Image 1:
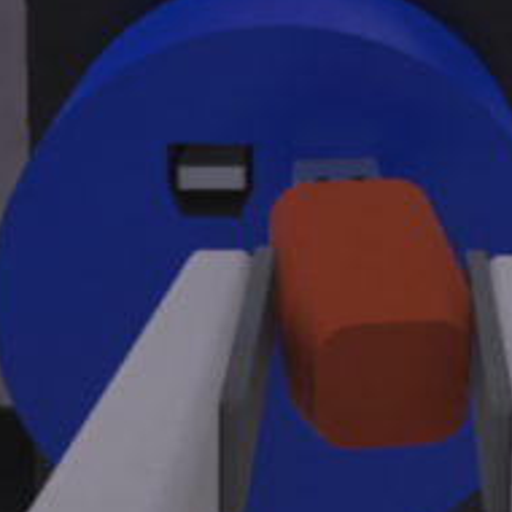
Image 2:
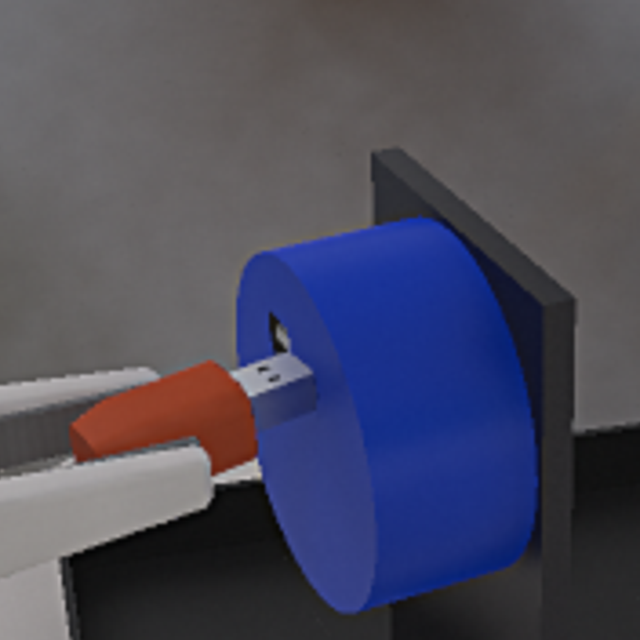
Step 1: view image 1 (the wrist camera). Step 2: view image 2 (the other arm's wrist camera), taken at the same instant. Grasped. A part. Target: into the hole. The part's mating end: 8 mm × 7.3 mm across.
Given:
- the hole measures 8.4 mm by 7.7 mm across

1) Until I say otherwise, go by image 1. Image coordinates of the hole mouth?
[210, 180]

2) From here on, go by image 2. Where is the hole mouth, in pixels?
[279, 341]

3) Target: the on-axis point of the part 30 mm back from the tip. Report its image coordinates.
[125, 450]

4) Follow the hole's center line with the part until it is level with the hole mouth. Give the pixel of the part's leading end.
[308, 381]

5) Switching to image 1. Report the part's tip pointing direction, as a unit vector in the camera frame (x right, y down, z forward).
[-0.17, -0.23, 0.96]

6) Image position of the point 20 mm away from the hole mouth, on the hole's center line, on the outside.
[190, 261]

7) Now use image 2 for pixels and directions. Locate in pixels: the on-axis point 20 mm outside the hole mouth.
[157, 371]

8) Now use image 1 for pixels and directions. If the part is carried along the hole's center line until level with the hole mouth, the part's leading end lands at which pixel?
[332, 190]

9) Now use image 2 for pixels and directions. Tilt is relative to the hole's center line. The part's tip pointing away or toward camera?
away

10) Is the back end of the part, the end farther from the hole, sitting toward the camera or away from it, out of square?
Toward the camera

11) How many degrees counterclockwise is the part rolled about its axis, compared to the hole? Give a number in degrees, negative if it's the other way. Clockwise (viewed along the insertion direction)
0

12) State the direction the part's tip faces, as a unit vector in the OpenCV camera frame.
[0.84, -0.38, 0.40]

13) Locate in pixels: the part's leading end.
[304, 382]

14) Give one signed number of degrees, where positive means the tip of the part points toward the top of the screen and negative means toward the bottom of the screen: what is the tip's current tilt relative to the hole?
6

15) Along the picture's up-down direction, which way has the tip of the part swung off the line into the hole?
Upward

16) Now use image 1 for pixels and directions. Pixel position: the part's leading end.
[332, 192]

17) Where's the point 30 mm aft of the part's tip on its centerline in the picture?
[379, 344]

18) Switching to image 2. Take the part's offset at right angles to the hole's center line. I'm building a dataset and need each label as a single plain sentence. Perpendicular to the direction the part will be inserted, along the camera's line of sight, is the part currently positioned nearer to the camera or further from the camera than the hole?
It is positioned nearer to the camera.

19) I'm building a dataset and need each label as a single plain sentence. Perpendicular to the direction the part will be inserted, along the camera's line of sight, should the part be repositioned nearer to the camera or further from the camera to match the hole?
It should be repositioned further from the camera.

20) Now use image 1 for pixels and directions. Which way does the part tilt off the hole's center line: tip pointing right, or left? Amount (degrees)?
left, 7°

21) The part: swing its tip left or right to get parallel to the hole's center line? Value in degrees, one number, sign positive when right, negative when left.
7
